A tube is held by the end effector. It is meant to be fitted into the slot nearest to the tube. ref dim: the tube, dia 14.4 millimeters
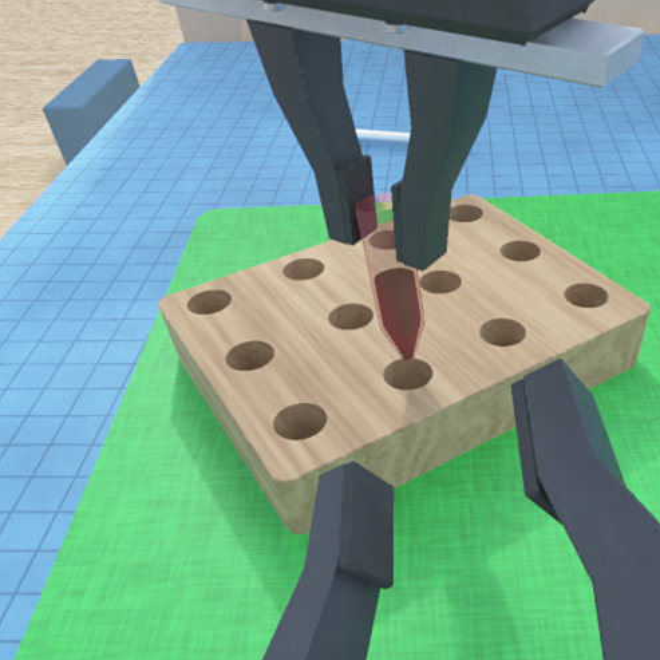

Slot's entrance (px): x=408, y=373
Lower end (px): x=408, y=359
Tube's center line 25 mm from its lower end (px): x=396, y=288
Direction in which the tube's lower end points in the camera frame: [0.13, 0.76, 0.63]
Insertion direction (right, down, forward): [0.02, 0.68, 0.73]
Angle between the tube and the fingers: 10 degrees
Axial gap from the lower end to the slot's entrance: 4.2 mm
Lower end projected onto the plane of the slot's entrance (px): x=409, y=369

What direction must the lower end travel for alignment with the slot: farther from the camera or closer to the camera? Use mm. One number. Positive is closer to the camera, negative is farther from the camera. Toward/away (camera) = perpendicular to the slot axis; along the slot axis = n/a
2.1

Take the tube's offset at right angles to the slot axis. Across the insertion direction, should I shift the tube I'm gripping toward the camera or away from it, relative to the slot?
I should shift it toward the camera.

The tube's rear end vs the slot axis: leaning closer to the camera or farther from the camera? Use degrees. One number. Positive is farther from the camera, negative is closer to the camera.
8

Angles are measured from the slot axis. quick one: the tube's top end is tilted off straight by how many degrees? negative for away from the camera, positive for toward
-8°

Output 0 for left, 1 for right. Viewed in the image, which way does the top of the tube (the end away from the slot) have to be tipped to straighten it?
1

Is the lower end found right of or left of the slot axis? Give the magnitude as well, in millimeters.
0.5 mm right

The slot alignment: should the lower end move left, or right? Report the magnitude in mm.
0.5 mm left
